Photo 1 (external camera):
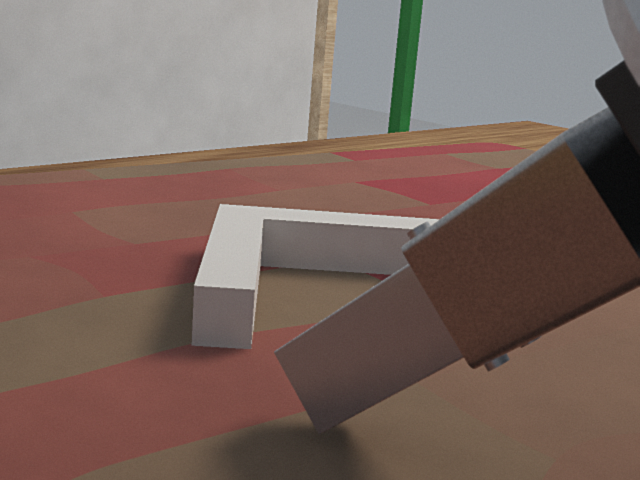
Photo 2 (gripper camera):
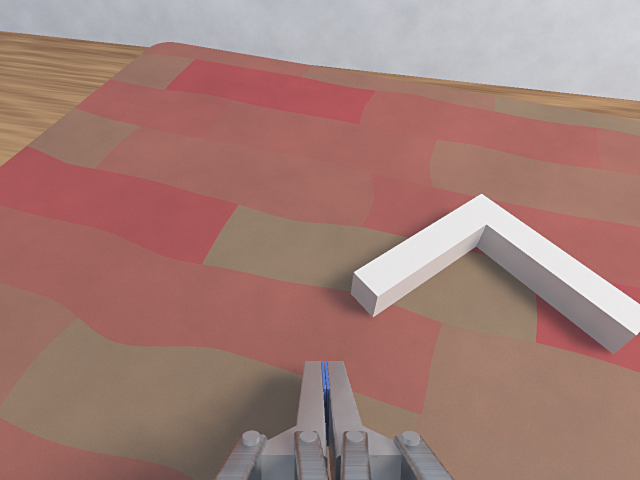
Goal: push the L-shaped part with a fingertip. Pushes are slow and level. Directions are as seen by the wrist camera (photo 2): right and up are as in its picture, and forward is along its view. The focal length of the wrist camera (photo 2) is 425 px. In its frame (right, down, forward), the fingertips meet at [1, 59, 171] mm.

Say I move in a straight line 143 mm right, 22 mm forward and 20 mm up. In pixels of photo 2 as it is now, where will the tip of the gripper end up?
[638, 326]

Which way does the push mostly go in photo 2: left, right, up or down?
right

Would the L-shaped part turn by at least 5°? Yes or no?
Yes
